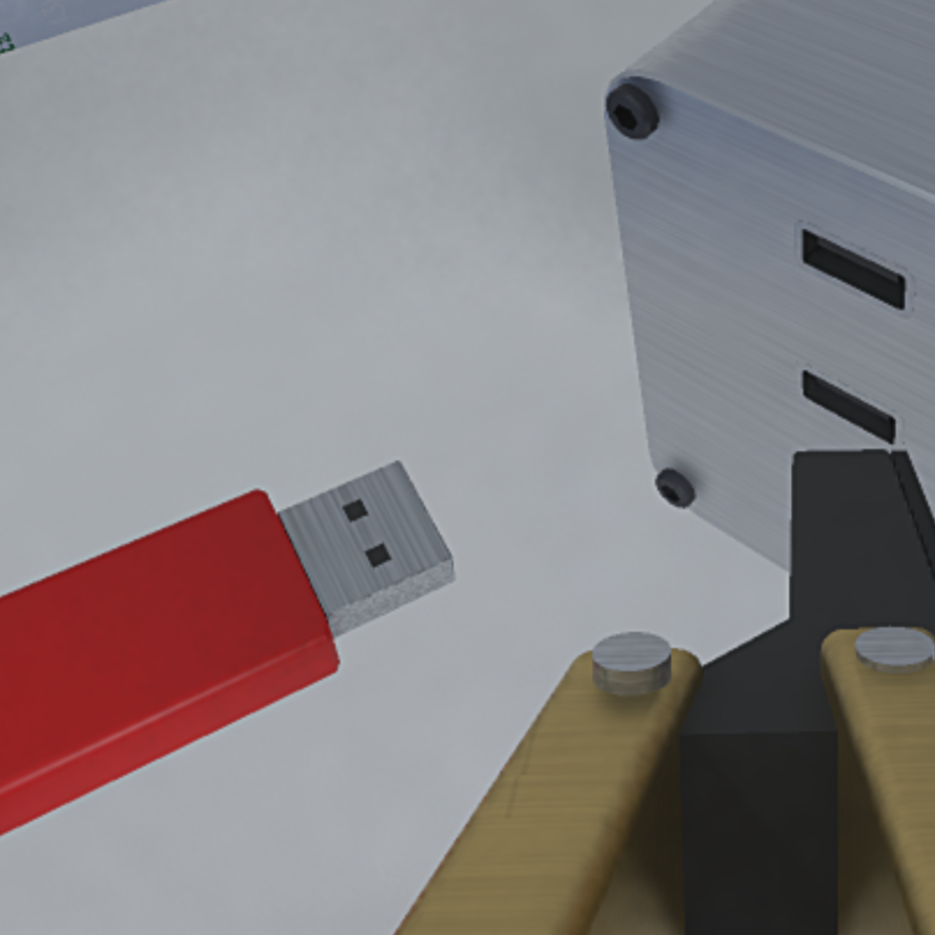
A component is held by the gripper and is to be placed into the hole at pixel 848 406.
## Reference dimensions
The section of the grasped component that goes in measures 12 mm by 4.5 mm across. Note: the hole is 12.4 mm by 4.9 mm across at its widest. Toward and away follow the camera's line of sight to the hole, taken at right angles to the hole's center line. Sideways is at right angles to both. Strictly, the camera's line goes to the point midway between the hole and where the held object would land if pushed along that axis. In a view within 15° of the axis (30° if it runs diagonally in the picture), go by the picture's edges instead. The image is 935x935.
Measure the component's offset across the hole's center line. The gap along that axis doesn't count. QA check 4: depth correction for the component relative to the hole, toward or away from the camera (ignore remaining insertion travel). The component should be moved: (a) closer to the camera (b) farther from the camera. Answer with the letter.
b
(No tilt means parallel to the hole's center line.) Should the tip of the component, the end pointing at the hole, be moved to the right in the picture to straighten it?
No
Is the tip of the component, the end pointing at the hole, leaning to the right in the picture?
Yes
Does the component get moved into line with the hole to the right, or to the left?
right
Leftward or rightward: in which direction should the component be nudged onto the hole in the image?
Rightward
